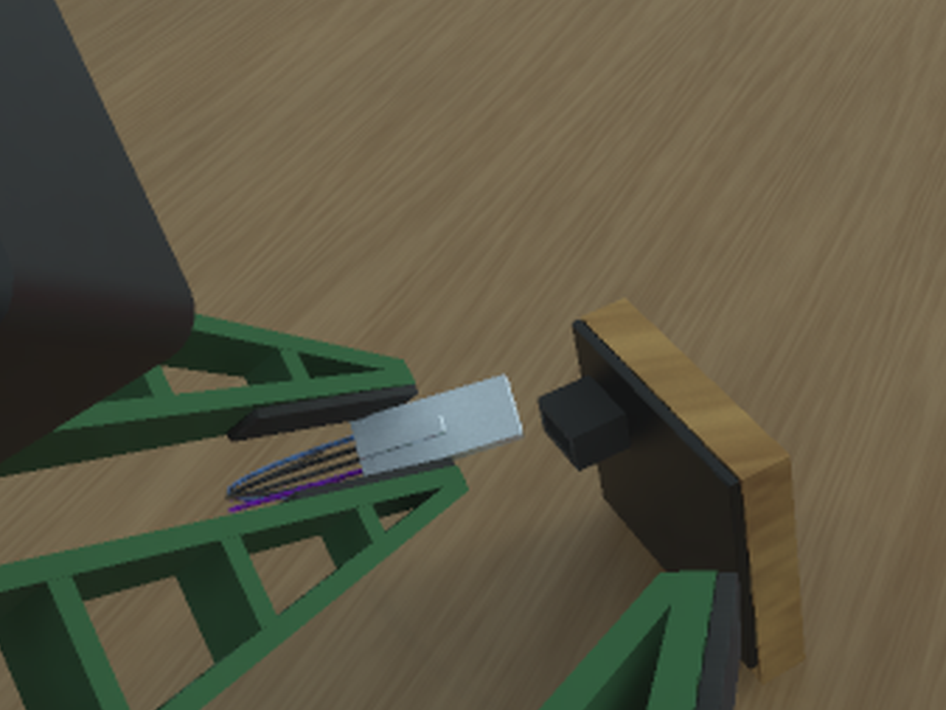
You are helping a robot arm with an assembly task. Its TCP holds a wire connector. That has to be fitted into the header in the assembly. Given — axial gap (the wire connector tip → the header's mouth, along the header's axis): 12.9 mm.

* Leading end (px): (515, 406)
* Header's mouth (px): (557, 434)
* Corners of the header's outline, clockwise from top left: (542, 410), (569, 440), (572, 459), (546, 428)
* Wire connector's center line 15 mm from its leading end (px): (430, 432)
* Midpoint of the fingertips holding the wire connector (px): (422, 434)
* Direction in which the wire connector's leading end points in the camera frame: [0.94, -0.28, 0.21]
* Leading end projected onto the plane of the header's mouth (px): (580, 376)
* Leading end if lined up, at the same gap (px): (498, 462)

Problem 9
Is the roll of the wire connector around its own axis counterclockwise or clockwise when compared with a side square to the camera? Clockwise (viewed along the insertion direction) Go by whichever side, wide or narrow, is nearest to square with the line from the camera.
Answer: Counterclockwise

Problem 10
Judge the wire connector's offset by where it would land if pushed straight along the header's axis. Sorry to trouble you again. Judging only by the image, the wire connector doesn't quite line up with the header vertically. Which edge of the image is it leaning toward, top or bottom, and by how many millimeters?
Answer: Top, 8 mm

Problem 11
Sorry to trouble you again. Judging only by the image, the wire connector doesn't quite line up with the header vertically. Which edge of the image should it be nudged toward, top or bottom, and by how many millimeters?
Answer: Bottom, 8 mm

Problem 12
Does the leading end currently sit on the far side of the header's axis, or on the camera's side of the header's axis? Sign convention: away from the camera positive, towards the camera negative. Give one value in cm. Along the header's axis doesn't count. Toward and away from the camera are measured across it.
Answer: -3.1

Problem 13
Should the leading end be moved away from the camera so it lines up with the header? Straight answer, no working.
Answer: Yes

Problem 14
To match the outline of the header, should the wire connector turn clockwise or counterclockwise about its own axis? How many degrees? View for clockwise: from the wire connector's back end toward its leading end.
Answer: 36° counterclockwise

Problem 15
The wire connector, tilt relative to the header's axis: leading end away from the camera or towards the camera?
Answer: Towards

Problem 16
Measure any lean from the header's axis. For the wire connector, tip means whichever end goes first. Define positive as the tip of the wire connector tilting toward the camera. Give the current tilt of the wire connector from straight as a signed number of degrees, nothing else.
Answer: 15

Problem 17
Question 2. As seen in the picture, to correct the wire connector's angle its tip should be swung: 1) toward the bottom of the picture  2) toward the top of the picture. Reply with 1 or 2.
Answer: 2

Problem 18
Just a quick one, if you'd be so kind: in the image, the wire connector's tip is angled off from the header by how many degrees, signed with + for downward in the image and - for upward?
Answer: +7°
